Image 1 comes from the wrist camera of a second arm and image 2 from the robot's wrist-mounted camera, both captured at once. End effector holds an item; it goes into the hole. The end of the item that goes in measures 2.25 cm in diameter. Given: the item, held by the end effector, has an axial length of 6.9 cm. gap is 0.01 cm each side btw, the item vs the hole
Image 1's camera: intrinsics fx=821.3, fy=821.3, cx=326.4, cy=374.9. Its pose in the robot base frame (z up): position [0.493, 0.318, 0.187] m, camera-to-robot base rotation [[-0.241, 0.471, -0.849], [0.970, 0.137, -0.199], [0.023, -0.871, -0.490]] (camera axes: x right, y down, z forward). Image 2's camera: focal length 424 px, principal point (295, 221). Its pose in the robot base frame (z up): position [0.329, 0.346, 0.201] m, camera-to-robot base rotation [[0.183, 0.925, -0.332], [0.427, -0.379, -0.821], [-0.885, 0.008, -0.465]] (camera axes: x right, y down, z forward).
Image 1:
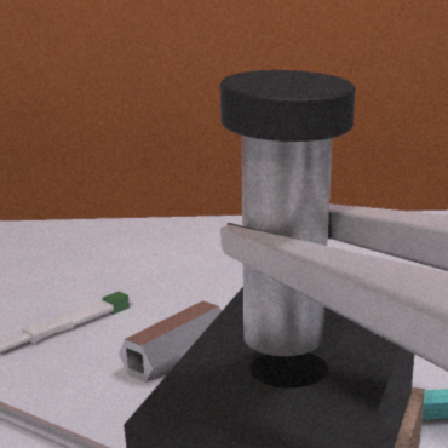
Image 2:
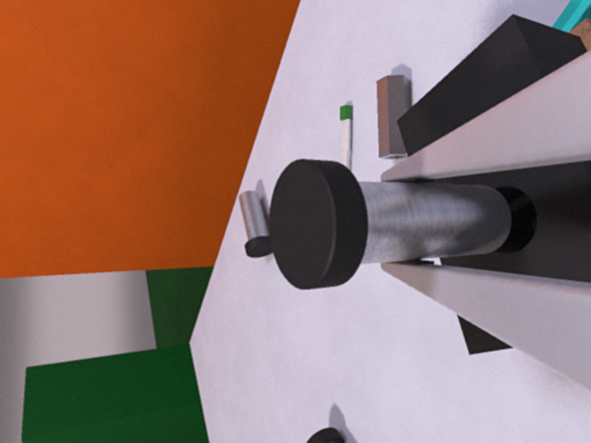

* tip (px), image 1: (283, 336)
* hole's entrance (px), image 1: (289, 368)
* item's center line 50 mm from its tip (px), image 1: (286, 161)
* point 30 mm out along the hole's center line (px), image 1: (289, 270)
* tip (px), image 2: (479, 219)
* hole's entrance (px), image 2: (504, 219)
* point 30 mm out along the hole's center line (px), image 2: (438, 220)
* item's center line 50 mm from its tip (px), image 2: (357, 222)
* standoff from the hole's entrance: 9.5 mm
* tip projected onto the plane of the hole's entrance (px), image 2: (498, 219)
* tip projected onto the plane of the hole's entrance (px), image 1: (283, 365)

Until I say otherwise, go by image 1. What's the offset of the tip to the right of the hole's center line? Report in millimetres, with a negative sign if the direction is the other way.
-1.6

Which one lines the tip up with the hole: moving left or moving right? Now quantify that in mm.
right, 1.6 mm

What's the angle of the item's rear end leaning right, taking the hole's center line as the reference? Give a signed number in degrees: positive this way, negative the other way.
+1

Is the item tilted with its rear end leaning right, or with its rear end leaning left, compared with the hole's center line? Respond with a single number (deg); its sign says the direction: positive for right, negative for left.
+1

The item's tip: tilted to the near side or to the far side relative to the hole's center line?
far side

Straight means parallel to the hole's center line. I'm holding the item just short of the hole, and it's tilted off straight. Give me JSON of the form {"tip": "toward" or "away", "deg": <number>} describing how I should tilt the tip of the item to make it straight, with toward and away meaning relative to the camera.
{"tip": "toward", "deg": 2}

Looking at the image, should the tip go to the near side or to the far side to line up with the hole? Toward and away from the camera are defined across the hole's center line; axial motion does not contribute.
near side
